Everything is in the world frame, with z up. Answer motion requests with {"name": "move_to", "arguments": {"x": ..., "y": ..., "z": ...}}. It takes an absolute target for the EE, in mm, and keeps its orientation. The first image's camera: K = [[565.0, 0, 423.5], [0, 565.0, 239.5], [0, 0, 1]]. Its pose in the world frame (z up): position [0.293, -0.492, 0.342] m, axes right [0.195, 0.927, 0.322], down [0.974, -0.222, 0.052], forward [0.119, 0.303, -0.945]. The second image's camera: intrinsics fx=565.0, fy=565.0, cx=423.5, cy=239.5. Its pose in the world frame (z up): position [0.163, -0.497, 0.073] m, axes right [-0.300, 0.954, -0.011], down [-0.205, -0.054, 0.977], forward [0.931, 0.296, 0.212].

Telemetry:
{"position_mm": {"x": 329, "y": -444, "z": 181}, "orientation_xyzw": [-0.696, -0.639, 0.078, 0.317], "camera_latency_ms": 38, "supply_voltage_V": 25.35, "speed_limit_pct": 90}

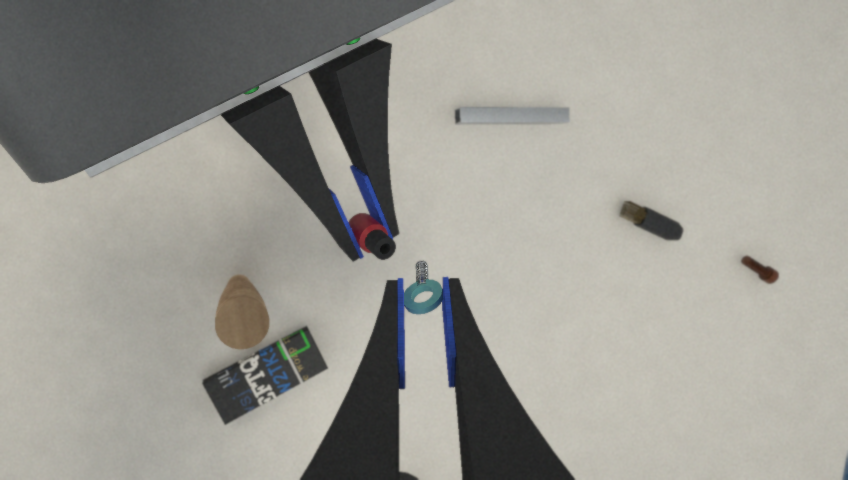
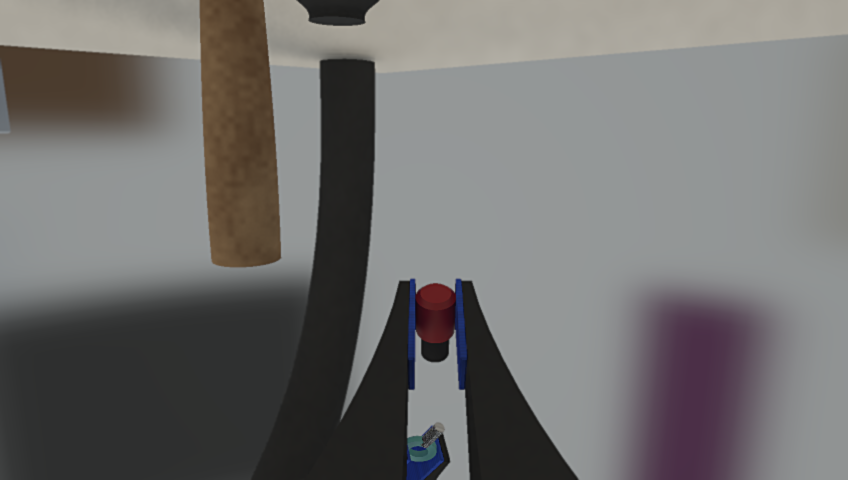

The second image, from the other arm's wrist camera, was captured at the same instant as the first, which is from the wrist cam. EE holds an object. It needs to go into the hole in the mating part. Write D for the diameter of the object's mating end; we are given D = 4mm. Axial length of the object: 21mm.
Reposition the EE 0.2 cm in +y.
{"name": "move_to", "arguments": {"x": 329, "y": -442, "z": 181}}
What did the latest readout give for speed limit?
90%
